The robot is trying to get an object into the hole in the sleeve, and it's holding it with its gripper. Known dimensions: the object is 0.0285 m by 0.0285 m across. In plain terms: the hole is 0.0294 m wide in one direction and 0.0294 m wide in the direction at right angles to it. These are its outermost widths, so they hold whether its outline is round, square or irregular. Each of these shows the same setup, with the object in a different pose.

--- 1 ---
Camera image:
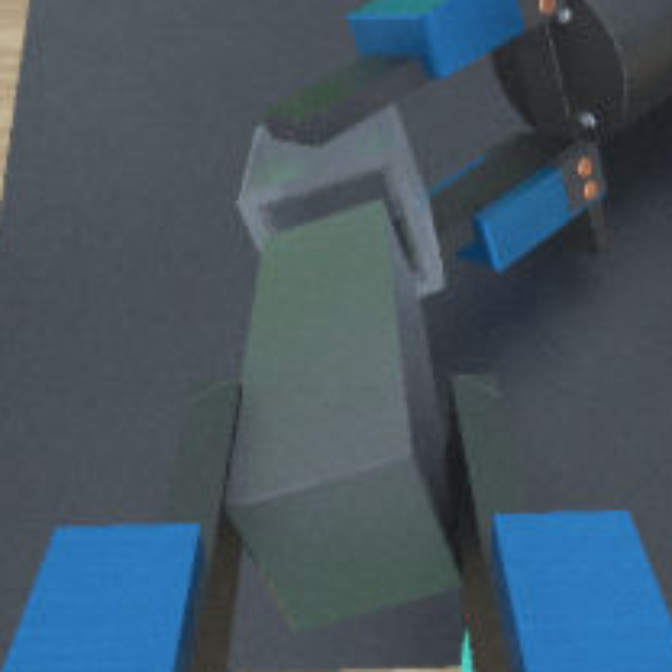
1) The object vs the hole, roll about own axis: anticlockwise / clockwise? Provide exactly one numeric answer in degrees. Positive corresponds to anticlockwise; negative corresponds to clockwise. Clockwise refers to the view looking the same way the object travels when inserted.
0

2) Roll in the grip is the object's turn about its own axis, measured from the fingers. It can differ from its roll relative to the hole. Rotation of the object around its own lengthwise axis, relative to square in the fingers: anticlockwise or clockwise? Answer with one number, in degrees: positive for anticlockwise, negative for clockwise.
+19

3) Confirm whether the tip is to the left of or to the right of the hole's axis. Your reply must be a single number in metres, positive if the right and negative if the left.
0.0000
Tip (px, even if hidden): (344, 269)

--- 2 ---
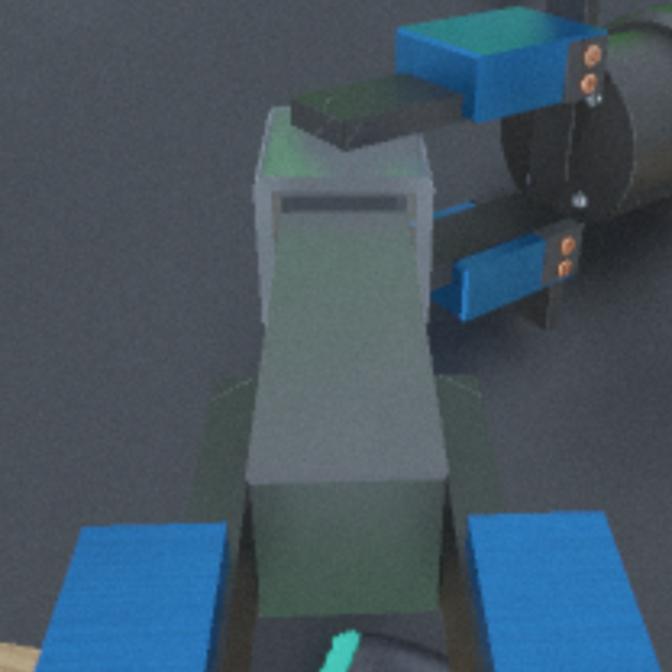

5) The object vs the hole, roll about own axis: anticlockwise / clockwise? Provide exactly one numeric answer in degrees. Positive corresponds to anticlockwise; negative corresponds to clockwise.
0

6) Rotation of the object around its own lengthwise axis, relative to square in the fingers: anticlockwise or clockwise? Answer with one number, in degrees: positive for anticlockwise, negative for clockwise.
0

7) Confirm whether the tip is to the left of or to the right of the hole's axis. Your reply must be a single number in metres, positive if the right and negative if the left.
0.0000
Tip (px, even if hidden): (345, 266)
